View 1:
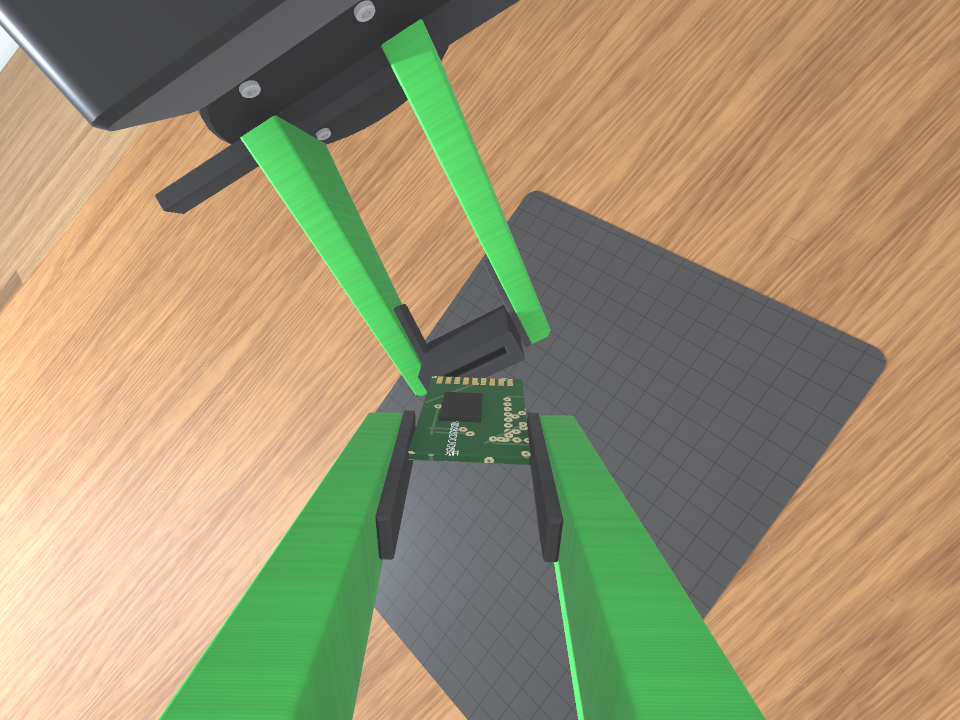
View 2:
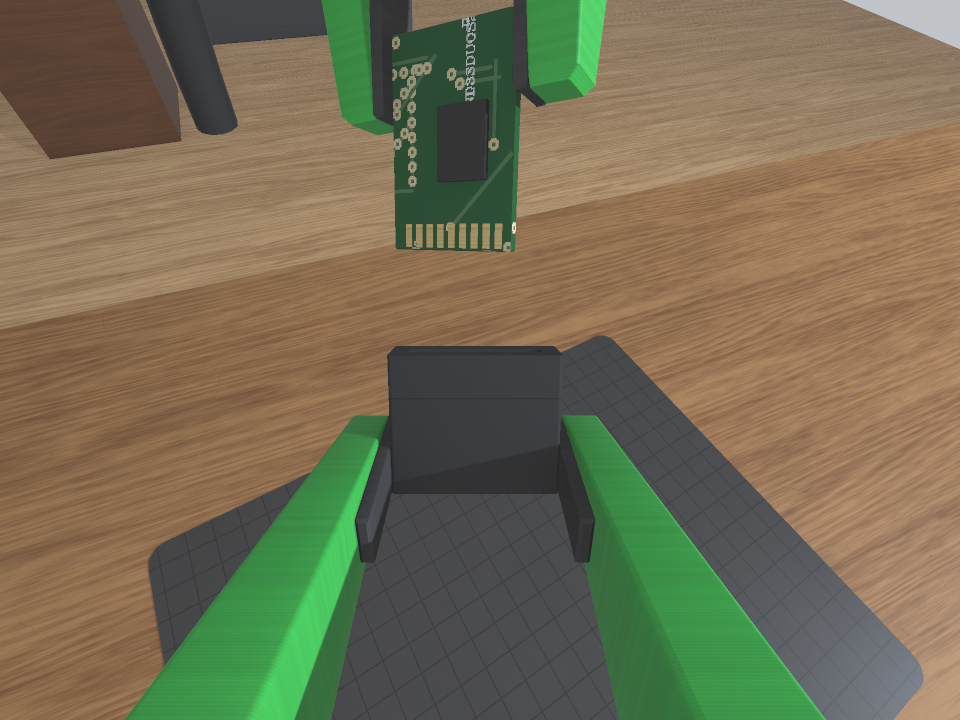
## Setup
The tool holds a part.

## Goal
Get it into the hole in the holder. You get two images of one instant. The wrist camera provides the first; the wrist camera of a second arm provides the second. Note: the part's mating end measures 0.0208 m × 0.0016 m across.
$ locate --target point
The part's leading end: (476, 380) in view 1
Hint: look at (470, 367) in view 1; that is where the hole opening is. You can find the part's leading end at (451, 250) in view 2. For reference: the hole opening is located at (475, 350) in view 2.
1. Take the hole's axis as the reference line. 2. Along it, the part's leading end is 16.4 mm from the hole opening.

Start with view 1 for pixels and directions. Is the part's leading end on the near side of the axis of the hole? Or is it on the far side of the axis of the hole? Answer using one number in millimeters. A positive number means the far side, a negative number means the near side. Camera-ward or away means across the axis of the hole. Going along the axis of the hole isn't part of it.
-4.5
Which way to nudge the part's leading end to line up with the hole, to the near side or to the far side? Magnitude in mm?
Far side, 4.5 mm
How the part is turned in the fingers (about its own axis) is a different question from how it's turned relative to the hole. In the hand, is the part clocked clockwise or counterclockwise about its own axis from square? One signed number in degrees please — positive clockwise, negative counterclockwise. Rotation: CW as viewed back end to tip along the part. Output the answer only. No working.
0
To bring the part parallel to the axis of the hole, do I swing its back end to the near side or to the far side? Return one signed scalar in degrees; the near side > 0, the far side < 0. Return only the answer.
-1
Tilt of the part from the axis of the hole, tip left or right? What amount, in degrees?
Right, 2 deg
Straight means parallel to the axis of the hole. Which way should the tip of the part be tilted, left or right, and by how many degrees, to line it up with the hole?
Left, 2 degrees
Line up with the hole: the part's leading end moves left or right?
Left
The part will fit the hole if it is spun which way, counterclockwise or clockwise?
counterclockwise
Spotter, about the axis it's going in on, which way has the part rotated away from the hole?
Clockwise
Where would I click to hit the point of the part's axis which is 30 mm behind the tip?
(469, 454)
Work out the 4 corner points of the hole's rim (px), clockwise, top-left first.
(435, 381), (504, 348), (507, 353), (438, 386)
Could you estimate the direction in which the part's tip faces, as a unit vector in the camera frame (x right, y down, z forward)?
[0.05, -0.37, 0.93]
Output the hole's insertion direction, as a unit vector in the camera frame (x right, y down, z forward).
[0.01, -0.39, 0.92]
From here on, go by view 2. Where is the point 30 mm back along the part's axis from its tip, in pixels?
(453, 33)
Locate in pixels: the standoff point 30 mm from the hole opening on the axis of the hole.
(475, 162)
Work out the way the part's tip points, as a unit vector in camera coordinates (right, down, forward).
[-0.02, 0.97, 0.22]
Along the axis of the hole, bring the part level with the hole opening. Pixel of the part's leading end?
(452, 353)
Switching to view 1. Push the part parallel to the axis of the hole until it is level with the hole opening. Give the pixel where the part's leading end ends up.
(477, 352)
